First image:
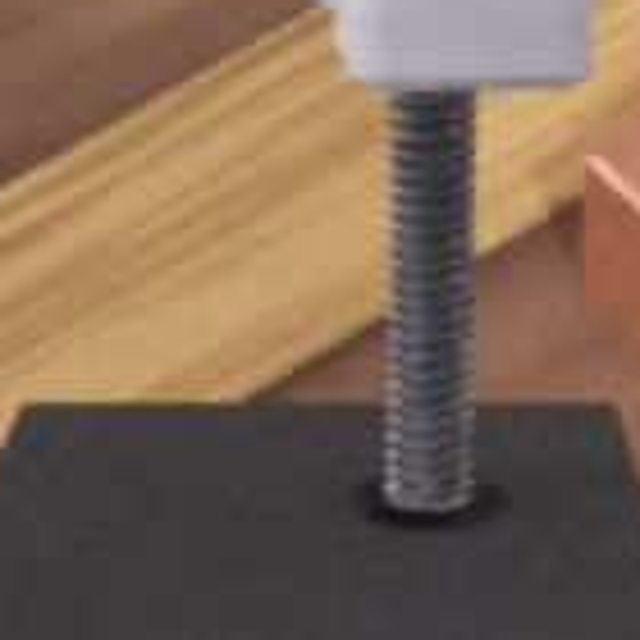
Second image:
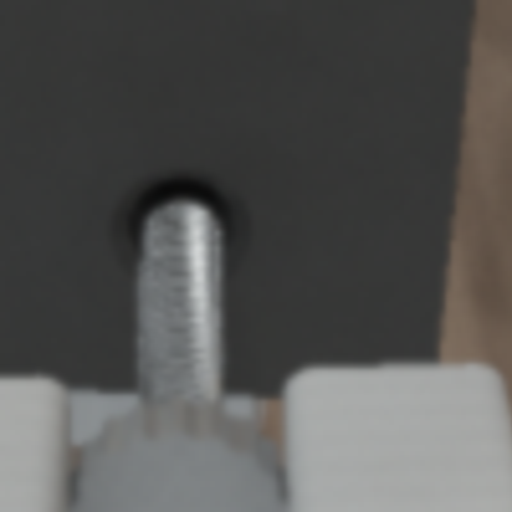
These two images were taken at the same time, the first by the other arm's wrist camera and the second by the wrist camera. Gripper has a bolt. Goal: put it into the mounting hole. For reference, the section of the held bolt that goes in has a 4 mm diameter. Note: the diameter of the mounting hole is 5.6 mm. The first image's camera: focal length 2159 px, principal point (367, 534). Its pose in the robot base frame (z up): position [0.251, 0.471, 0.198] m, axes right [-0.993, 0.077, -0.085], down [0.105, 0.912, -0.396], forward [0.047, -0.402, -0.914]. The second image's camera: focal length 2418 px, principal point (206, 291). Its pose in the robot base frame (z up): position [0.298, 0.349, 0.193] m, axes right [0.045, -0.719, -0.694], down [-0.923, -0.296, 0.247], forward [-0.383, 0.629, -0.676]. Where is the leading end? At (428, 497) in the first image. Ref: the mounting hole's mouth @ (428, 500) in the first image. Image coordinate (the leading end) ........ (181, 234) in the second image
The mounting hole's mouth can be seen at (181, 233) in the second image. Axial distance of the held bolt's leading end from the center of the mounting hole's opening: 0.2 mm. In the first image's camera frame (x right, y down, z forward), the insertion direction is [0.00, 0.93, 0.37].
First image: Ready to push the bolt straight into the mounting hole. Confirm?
Yes. It's lined up and straight, so guide it straight in.
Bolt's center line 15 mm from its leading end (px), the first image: (432, 169)
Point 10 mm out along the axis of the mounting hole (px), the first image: (431, 286)
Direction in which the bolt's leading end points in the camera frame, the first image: [0.00, 0.93, 0.37]
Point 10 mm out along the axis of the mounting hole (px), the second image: (180, 329)
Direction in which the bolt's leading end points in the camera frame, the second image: [-0.01, -0.49, 0.87]
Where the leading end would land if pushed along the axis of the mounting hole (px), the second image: (181, 233)
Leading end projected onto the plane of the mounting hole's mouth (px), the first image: (428, 500)
